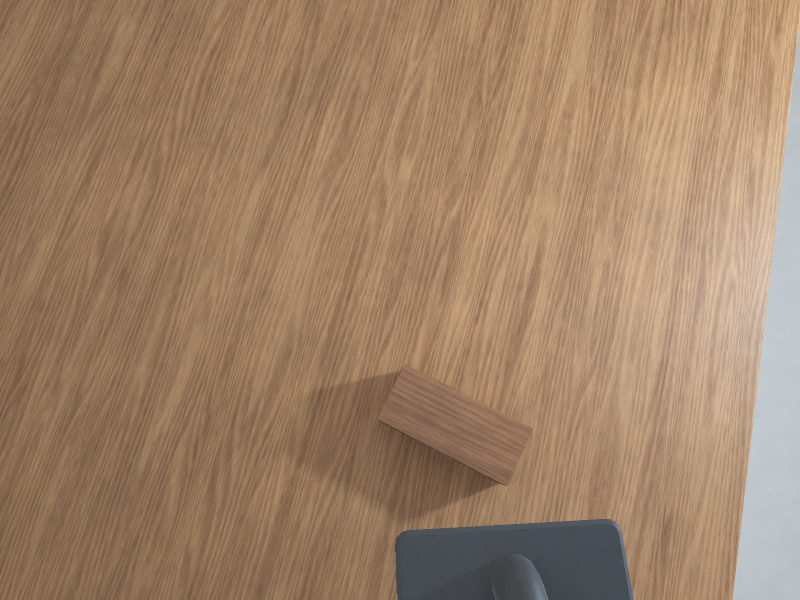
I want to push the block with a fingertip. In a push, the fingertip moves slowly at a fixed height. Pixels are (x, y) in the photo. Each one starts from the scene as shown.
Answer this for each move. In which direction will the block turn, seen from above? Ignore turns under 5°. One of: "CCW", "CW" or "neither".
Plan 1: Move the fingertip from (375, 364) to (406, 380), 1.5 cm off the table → neither
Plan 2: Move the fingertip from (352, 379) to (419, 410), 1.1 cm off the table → neither
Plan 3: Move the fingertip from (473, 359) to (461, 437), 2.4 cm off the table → CW
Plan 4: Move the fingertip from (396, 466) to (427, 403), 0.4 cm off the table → CW
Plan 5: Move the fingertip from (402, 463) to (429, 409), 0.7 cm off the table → CW
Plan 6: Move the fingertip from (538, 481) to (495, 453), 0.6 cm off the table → neither
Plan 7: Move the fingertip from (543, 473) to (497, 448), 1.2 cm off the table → neither
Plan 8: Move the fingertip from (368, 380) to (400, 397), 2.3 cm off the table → neither
